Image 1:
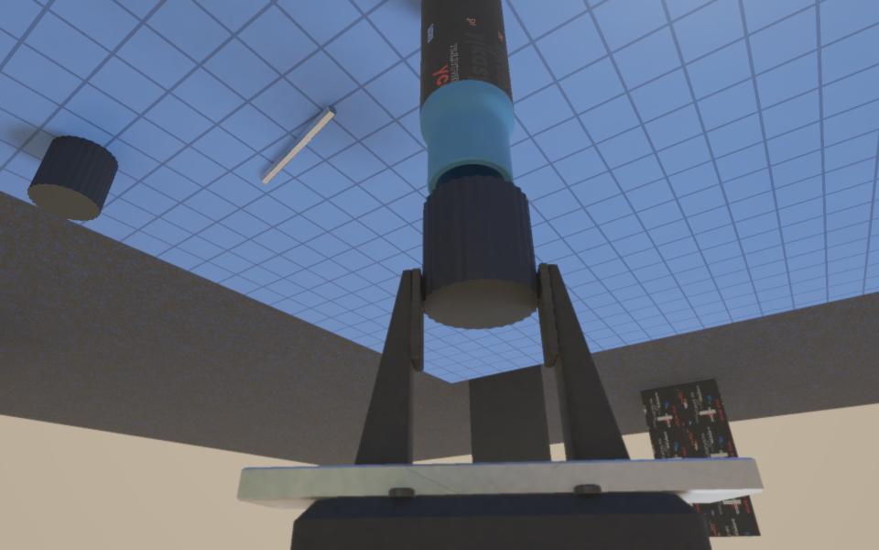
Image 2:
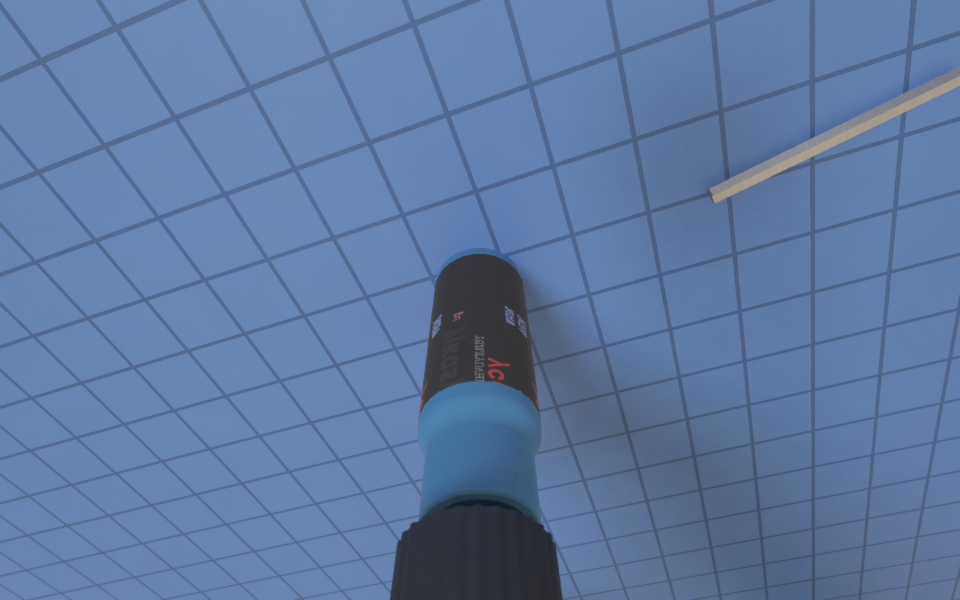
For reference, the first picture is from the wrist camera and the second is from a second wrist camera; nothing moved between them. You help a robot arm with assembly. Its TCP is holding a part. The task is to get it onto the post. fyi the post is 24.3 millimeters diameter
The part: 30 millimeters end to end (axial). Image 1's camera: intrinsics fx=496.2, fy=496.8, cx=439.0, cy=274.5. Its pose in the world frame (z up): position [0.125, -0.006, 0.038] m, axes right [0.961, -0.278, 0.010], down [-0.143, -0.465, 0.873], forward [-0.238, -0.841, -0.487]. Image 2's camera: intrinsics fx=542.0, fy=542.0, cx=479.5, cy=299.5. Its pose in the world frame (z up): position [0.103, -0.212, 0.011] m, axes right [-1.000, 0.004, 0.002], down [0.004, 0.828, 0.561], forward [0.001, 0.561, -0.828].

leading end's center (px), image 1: (475, 209)
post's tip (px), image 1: (470, 188)
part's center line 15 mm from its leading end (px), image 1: (477, 255)
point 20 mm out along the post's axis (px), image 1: (473, 248)
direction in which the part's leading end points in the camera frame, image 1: [-0.01, -0.87, 0.48]
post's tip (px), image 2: (479, 530)
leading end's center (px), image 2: (476, 553)
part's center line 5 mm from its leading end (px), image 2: (476, 580)
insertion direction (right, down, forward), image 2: [0.00, -0.56, 0.83]
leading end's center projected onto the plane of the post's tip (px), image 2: (476, 523)
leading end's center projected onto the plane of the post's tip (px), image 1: (474, 192)
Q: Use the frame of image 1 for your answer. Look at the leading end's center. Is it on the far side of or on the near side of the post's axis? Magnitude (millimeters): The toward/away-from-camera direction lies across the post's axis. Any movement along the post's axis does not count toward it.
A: 2.1 mm to the far side
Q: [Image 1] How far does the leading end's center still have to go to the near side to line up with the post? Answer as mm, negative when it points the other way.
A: +2.1
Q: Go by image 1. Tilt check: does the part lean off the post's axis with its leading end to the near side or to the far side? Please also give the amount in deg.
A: 0 degrees
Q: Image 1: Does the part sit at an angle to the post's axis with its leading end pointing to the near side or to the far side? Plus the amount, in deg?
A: 0 degrees
